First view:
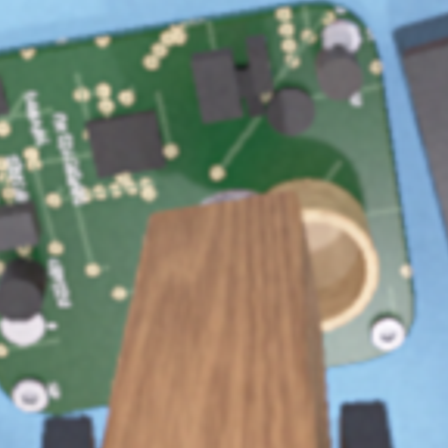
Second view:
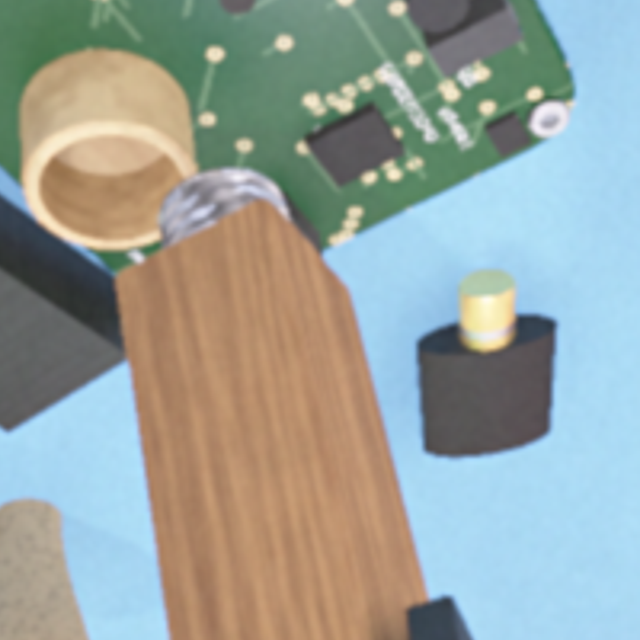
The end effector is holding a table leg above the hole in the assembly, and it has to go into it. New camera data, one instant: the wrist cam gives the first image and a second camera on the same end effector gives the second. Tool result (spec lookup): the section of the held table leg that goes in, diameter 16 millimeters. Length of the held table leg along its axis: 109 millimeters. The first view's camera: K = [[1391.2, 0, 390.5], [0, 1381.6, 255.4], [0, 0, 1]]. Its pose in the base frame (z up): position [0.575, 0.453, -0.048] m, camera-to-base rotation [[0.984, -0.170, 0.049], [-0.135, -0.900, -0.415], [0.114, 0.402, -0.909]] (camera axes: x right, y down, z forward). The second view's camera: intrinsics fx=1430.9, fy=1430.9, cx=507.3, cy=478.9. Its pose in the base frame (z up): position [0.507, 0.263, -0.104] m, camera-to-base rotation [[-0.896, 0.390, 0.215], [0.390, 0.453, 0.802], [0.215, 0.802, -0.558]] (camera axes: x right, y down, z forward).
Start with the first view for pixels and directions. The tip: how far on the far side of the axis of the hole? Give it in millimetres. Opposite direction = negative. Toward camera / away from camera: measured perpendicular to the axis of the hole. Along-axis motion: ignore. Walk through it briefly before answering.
The first view: tip at [238, 238], hole at [311, 273]
The second view: tip at [222, 213], hole at [112, 189]
Let g be the gap along the axis, d the offset away from the first view's camera, and s the offset to the right in the first view
s ≈ -10.2 mm
In the first view it looks -6.6 mm out along the axis: 0.42 g + 0.91 d + 0.05 s = -6.6
In the second view it looks 3.2 mm out along the axis: 0.68 g - 0.65 d + 0.34 s = 3.2
Solving: g = 2.4 mm, d = -7.8 mm
Answer: -7.8
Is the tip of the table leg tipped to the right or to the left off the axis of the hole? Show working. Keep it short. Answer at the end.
Tip at [238, 238]
50 mm back along its center line: [230, 399]
If it were straight, that would be at [244, 410]
The difference has a component of 12.8 px to the left
At about 8.94 px/mm, that's 12.8 / 8.94 = 1.4 mm
Its rear end leans asin(1.4 / 50) = 2° that way, so its tip points to the right
Answer: right
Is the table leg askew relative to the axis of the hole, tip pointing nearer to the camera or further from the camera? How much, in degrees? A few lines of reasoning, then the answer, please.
If it were straight, the table leg would be seen about 23° from end-on
It's seen about 21° from end-on
Its rear end leans 23 - 21 = 2° nearer to the camera, so its tip points further from the camera
Answer: 2 degrees further
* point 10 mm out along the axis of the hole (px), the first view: [315, 302]
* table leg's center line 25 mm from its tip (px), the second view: [254, 369]
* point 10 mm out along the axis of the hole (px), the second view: [117, 249]
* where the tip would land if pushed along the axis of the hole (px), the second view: [220, 199]
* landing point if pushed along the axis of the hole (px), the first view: [238, 232]
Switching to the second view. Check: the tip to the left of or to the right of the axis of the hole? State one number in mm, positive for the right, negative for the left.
+12.6
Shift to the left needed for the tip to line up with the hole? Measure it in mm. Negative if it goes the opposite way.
+12.6
